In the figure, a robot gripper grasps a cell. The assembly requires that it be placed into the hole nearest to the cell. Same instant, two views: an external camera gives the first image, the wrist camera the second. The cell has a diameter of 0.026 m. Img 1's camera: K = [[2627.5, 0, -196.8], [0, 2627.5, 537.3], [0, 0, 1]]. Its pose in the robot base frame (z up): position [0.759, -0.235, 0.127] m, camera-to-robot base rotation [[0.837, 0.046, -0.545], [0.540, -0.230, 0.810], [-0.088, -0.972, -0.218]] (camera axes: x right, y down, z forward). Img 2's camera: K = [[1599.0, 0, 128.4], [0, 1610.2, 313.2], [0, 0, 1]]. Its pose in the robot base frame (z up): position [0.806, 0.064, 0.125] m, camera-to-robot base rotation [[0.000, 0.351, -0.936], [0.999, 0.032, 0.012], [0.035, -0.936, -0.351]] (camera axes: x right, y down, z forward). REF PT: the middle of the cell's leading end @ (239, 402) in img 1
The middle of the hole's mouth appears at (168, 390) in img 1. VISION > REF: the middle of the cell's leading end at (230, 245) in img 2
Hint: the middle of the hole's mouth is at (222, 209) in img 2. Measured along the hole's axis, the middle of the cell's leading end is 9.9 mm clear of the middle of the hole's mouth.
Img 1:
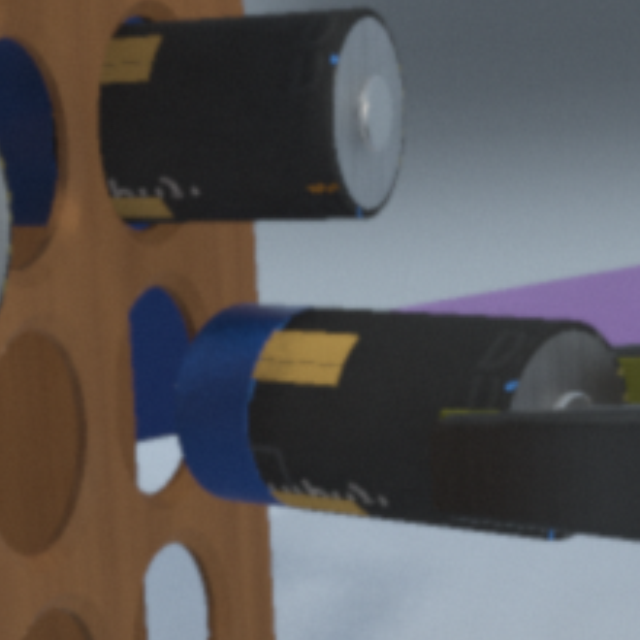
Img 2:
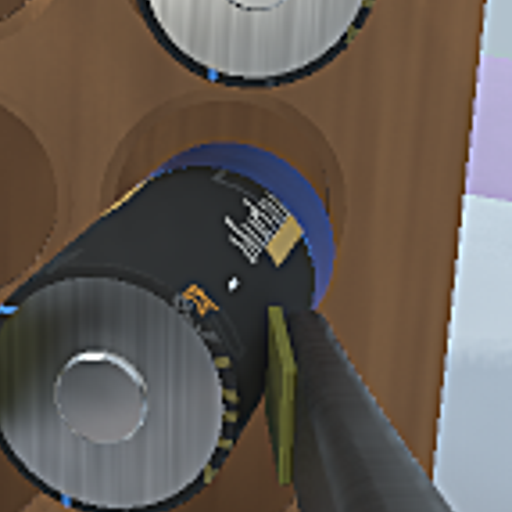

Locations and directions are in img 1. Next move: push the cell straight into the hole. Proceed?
No. Swing the cell's tail end 3.0° toward the top of the picture and 17.1° to the far side, pivoting on its leading end. Move the cell 0.0014 m toward the top of the picture and 0.0008 m to the near side. Then slide it straight in.
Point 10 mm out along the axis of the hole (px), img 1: (238, 391)
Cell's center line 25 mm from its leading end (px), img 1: (394, 415)
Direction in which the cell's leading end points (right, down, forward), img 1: [-0.64, -0.11, 0.76]
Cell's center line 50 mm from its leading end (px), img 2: (103, 395)
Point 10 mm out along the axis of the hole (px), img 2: (227, 233)
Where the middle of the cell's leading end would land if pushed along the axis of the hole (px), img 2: (225, 221)
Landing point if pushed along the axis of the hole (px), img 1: (170, 400)
